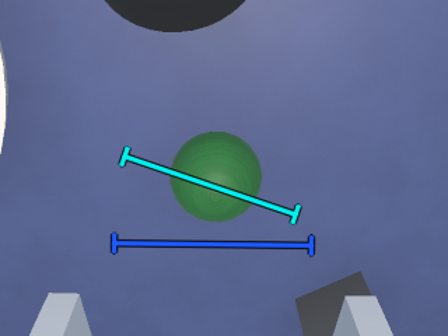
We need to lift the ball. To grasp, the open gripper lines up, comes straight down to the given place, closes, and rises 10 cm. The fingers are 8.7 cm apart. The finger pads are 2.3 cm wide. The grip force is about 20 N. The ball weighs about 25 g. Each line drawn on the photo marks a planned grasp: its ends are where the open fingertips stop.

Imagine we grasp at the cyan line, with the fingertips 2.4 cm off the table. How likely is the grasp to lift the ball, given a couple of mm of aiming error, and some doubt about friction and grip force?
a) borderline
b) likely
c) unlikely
b
